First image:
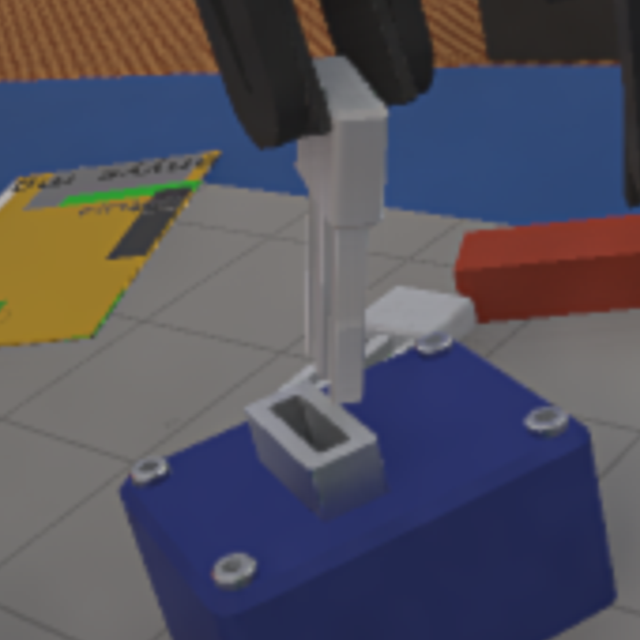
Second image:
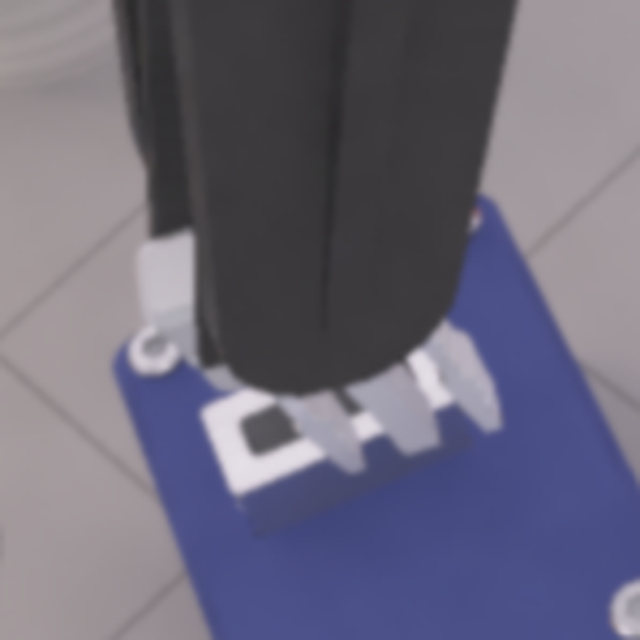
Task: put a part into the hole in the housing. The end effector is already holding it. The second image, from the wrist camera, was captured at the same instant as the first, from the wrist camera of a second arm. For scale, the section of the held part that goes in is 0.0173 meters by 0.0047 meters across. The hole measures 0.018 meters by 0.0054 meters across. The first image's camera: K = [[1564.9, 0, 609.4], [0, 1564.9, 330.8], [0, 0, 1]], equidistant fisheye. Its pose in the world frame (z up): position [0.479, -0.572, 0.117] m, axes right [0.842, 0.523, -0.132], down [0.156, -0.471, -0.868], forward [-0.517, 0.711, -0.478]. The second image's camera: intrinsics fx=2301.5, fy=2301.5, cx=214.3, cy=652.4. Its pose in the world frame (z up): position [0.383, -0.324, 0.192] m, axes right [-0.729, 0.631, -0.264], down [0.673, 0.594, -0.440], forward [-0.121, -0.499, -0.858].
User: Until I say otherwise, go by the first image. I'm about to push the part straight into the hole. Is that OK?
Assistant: No. Tilt the part's top 13° to the left and 5° away from the viewer, pivoting on its tip. Roll it 11° anticlockwise, as seen from its top. Move the part 5 mm to the left and 9 mm toward the viewer. Then push it straight in.
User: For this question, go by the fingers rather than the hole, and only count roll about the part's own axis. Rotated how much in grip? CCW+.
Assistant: -12°
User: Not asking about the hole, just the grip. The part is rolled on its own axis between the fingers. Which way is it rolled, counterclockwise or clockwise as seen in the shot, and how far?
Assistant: Clockwise, 12°
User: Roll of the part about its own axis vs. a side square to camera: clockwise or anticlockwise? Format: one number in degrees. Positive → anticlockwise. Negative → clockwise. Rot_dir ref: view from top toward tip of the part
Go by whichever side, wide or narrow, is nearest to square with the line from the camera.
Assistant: +16
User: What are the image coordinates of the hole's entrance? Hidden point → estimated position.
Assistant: (308, 422)
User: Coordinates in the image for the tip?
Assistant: (333, 375)
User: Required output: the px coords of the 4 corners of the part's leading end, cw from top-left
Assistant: (304, 350), (334, 346), (362, 401), (331, 405)
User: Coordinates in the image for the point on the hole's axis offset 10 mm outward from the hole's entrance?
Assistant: (292, 362)
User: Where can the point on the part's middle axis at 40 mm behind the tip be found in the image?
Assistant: (340, 126)
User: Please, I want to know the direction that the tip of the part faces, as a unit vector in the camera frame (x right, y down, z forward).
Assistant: [-0.11, 0.86, 0.50]
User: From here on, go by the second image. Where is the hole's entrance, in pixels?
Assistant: (327, 404)
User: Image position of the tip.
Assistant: (419, 428)
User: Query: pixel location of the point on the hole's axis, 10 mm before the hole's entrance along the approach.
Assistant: (304, 347)
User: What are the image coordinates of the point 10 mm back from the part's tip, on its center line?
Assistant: (390, 394)
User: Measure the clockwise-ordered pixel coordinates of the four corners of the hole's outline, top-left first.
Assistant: (235, 419), (402, 346), (422, 388), (251, 461)
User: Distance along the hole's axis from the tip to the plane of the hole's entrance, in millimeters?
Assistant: 2 mm
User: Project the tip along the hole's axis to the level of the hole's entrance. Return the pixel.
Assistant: (422, 436)
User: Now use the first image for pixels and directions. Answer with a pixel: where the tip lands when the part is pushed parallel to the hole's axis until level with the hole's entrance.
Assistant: (335, 384)
